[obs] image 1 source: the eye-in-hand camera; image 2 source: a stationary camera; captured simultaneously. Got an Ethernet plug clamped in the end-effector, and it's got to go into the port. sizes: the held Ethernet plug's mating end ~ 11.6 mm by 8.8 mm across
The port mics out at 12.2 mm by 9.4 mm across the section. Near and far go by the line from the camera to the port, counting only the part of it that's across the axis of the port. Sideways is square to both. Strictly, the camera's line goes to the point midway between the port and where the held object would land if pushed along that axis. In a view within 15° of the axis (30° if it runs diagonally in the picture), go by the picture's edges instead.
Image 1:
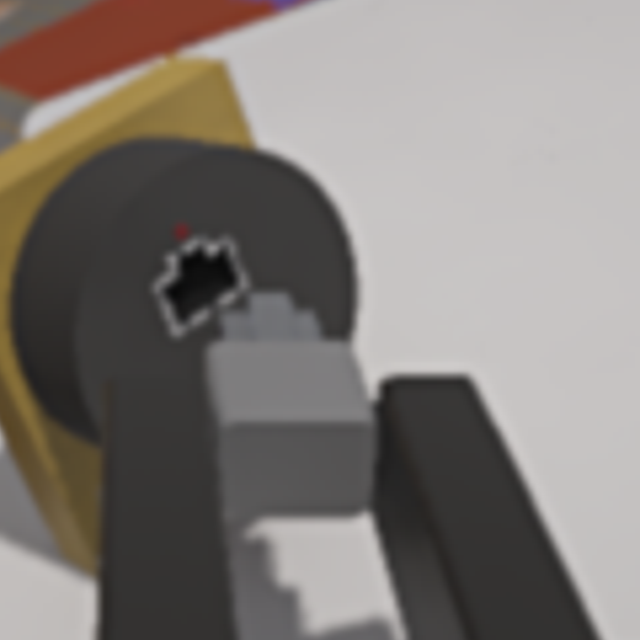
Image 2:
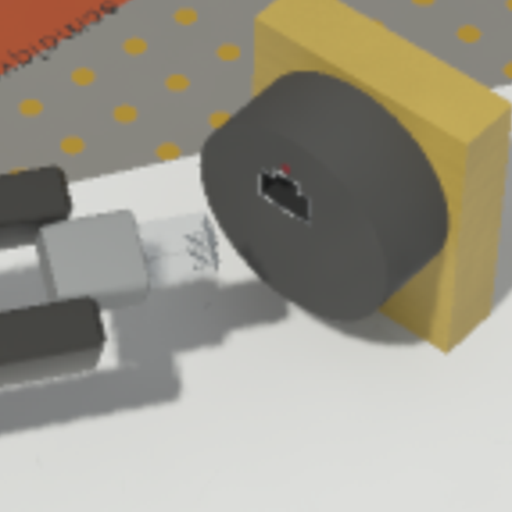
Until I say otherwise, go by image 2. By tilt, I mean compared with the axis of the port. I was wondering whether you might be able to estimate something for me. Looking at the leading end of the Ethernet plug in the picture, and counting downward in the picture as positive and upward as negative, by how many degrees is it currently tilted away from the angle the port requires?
+30°
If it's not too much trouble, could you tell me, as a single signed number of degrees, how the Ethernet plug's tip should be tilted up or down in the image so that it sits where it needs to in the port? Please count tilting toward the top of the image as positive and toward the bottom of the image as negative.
+30°
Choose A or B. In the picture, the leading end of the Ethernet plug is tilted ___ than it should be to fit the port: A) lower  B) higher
A
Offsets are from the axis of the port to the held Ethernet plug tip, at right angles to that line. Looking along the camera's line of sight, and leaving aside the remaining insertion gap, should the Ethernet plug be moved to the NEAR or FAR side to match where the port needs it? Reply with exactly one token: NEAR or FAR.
NEAR
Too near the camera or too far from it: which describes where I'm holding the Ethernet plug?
Too far from it.
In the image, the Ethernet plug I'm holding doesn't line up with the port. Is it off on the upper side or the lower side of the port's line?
upper
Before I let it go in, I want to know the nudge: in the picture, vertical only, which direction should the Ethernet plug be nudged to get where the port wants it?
Down
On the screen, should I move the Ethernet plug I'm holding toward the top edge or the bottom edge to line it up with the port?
bottom
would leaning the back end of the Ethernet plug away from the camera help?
no
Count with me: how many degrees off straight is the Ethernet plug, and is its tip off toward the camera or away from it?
15 degrees, toward the camera.
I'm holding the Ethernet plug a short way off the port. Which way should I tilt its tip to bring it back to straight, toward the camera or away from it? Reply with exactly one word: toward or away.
away
